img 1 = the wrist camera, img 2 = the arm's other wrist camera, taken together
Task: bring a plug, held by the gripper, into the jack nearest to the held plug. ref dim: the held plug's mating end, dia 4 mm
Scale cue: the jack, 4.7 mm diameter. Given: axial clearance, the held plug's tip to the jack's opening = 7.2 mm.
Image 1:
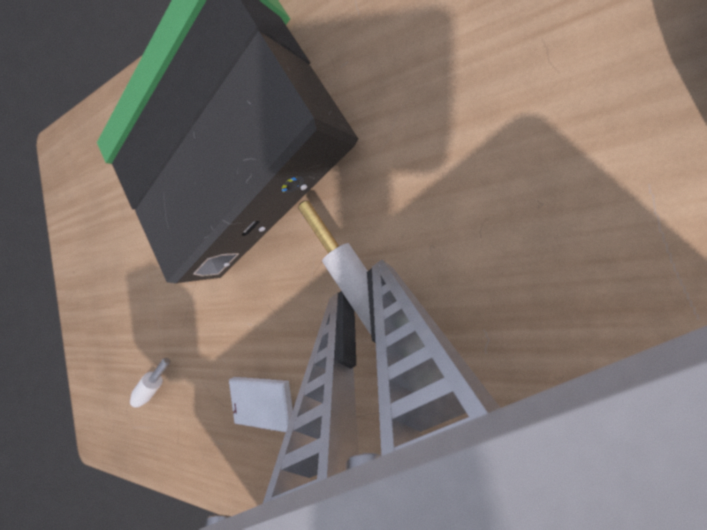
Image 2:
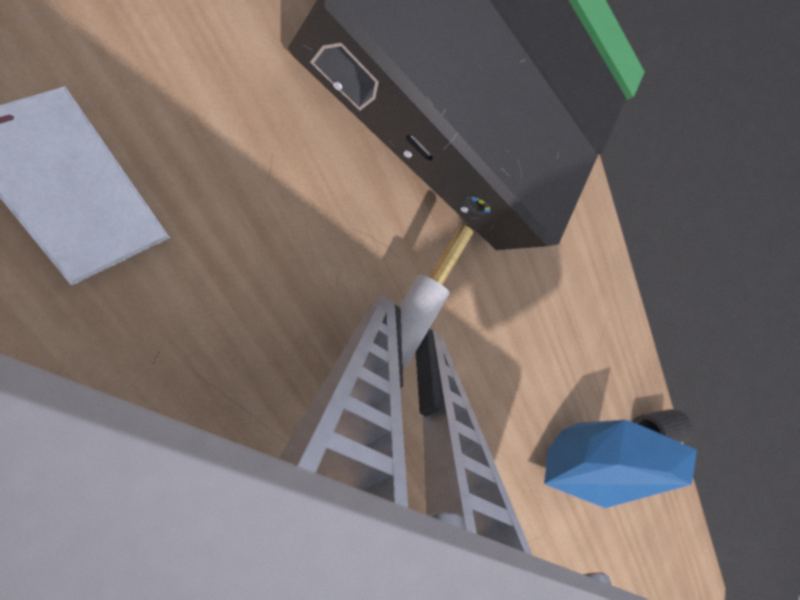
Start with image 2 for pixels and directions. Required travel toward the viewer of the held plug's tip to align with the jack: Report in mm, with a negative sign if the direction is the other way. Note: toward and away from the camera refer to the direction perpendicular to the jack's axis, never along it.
-1

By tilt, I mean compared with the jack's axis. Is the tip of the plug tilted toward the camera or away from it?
toward

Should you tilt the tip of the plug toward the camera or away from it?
away

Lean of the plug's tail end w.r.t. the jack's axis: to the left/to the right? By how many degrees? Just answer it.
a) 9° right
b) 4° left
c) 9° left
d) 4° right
b
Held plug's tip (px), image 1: (302,203)
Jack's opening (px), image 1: (292,184)
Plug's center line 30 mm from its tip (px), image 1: (358,286)
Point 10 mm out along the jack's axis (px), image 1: (308,211)
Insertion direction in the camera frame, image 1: [-0.50, -0.84, 0.23]
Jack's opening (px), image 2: (477,206)
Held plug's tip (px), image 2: (467,227)
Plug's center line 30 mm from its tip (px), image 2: (410,324)
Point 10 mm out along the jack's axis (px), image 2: (461,236)
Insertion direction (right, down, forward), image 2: [0.46, -0.86, 0.24]
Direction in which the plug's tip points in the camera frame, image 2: [0.51, -0.85, 0.14]
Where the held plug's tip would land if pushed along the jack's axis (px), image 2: (479,205)
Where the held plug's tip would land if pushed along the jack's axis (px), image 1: (291,184)
